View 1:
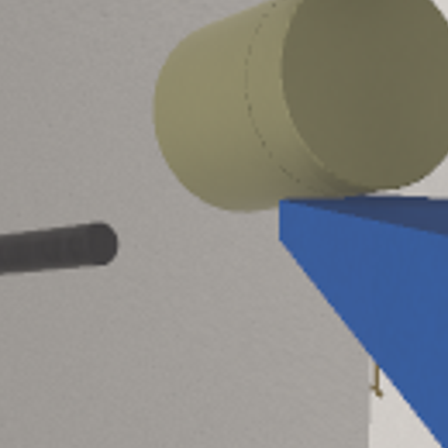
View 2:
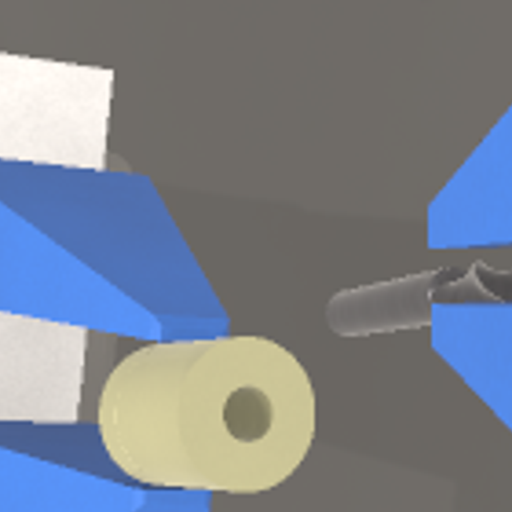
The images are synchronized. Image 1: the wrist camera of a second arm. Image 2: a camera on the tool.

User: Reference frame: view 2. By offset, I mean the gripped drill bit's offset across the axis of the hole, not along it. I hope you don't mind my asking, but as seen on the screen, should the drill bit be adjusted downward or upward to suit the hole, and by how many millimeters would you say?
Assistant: Downward, 10.8 mm
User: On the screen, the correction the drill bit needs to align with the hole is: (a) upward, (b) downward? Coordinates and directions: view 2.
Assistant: (b) downward
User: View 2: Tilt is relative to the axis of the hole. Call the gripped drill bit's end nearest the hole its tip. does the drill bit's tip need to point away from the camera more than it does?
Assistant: no
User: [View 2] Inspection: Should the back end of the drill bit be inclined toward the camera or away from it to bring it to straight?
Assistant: The back end should be inclined 13° away from the camera.
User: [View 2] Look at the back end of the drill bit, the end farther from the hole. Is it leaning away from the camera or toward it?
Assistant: Toward it
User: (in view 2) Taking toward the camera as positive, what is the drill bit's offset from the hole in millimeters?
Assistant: 2.3 mm
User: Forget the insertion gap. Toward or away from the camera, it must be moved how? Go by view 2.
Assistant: Away from the camera
